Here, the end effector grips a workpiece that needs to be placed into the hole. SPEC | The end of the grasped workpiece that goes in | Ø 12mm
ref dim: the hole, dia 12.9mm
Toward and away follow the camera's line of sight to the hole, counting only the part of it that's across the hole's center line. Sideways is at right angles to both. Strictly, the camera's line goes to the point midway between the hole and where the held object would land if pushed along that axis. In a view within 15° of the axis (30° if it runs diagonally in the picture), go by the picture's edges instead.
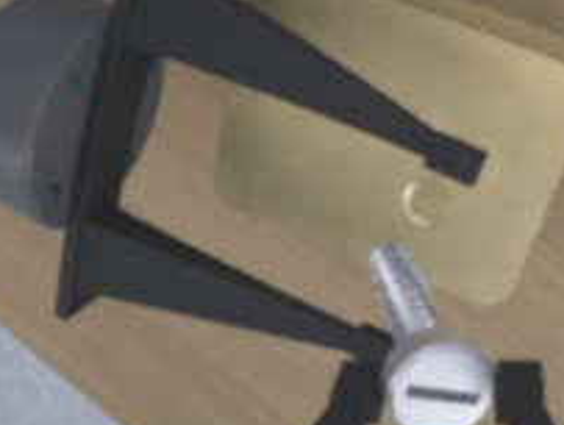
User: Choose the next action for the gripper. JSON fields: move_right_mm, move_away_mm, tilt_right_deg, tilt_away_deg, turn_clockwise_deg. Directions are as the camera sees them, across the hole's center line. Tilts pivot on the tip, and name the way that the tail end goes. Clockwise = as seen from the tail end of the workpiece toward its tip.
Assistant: {"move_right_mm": 0.8, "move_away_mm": -0.7, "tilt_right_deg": -21, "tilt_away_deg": 15, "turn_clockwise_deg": 0}
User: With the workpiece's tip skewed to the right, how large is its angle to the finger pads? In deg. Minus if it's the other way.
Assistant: -17
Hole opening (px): [428, 202]
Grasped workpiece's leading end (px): [389, 259]
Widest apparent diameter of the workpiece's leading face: 42 px
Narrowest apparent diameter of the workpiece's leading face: 37 px
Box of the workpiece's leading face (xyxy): [368, 240, 409, 278]
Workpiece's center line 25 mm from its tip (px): [405, 301]
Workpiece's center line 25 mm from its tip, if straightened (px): [361, 304]
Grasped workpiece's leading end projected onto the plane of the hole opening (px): [425, 203]
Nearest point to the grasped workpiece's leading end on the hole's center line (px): [393, 259]
